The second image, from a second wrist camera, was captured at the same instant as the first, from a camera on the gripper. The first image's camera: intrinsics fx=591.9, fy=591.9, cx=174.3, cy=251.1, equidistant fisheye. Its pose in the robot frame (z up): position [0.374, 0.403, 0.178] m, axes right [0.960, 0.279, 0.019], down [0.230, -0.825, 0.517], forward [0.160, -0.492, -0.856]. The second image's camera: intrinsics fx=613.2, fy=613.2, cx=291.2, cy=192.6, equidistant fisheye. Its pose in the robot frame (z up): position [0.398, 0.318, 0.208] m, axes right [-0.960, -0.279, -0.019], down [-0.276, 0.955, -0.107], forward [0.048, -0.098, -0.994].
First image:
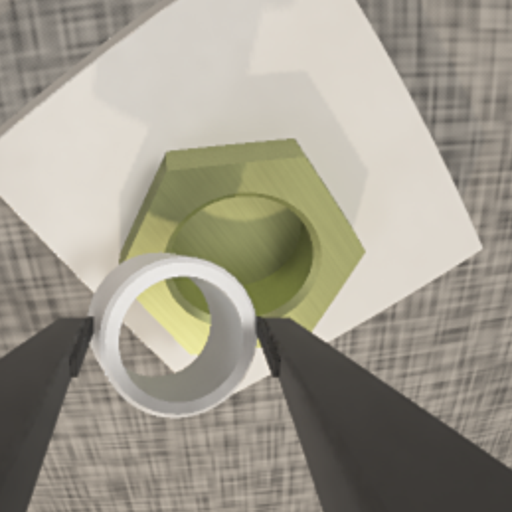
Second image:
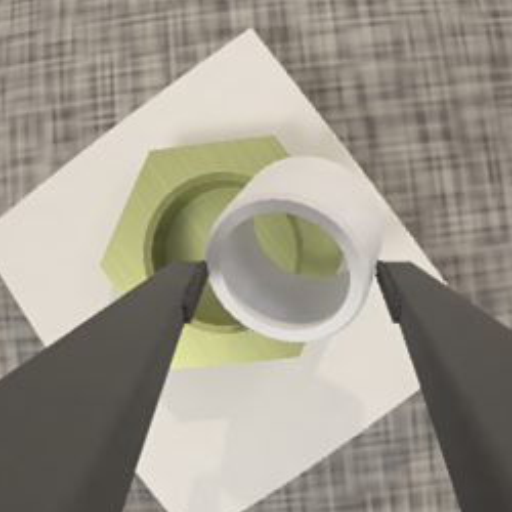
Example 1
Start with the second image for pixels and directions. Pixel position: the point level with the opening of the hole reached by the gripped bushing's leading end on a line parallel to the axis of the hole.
[309, 230]
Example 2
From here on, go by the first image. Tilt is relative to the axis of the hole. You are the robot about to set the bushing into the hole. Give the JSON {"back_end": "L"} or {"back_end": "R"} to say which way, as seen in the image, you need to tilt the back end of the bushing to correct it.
{"back_end": "L"}
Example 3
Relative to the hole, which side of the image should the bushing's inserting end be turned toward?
Right
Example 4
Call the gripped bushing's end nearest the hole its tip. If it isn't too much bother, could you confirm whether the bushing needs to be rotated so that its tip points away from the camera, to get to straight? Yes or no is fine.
No
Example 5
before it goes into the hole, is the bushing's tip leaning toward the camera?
no
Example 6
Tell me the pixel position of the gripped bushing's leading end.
[157, 323]
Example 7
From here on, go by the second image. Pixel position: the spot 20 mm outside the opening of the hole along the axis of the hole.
[211, 251]
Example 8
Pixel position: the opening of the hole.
[222, 252]
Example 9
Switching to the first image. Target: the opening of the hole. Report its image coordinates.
[243, 265]
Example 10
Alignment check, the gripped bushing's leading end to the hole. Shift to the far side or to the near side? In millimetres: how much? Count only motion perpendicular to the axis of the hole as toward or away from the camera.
3.6 mm to the near side
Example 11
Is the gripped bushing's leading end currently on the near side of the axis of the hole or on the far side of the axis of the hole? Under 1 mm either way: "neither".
Far side
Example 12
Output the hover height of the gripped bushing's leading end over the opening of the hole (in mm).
17.9
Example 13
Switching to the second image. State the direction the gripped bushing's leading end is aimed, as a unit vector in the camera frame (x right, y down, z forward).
[0.26, -0.37, 0.89]
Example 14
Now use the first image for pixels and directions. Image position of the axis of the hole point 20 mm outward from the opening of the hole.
[252, 307]
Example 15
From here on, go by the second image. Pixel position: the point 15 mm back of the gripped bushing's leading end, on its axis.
[294, 254]
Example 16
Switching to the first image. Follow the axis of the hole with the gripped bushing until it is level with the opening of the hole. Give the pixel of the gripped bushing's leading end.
[158, 284]
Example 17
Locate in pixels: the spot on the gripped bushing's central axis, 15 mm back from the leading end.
[172, 333]
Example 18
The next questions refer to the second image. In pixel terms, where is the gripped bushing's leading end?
[309, 227]
